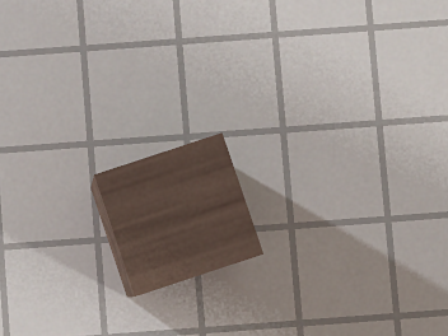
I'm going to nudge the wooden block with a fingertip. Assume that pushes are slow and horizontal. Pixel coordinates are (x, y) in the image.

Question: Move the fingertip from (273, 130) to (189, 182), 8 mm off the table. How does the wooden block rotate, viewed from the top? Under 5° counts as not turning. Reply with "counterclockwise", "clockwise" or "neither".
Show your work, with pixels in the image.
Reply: In the image, it goes mostly left.
The center of mass is at (172, 219). Projected to the push's height, it's at (168, 221).
The push's line passes above the center of mass.
Pushing left, above the center of mass, turns it counterclockwise.
Answer: counterclockwise
